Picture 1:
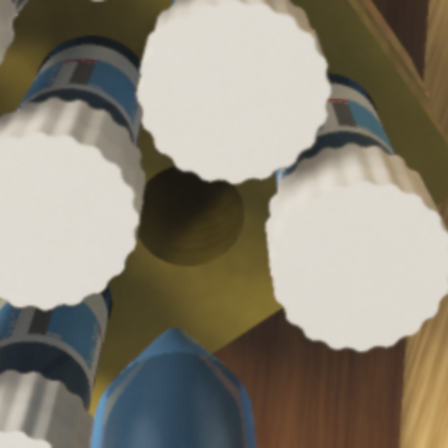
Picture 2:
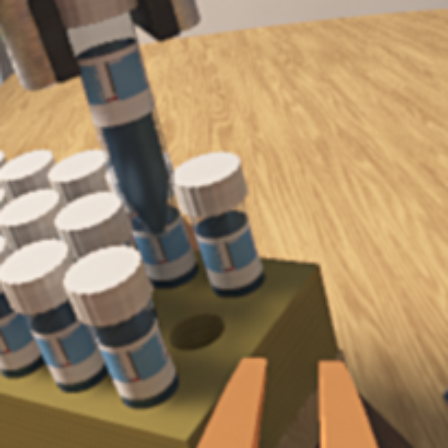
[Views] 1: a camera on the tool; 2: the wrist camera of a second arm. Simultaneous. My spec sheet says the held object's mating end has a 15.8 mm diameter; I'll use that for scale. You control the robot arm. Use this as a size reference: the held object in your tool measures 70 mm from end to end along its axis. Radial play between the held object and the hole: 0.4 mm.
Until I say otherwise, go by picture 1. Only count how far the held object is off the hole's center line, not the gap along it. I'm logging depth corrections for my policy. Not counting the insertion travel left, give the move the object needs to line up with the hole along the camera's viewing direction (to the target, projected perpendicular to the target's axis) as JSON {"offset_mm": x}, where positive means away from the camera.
{"offset_mm": 1.2}

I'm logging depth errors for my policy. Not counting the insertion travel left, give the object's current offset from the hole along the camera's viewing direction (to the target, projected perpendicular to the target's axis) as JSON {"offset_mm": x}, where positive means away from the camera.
{"offset_mm": -1.2}

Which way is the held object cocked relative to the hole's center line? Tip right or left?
Left

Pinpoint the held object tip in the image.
[174, 344]

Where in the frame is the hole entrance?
[189, 215]

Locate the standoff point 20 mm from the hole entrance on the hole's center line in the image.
[184, 291]

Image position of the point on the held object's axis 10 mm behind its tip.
[174, 399]

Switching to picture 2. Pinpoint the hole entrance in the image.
[196, 332]

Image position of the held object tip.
[159, 234]

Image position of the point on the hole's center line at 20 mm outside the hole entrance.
[177, 274]

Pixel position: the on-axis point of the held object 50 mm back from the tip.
[107, 54]

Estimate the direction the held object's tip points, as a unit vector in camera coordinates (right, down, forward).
[0.19, 0.80, 0.58]

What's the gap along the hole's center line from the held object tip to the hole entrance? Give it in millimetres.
32.8 mm

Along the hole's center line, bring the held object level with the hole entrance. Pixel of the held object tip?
[193, 331]

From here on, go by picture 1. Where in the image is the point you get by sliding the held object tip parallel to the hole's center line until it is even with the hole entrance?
[184, 207]

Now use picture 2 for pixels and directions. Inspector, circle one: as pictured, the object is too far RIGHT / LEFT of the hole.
Left

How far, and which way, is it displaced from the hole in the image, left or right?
0.9 mm left

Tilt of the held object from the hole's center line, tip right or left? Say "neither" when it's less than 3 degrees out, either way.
neither

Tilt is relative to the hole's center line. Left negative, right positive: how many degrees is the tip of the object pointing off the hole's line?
-2°
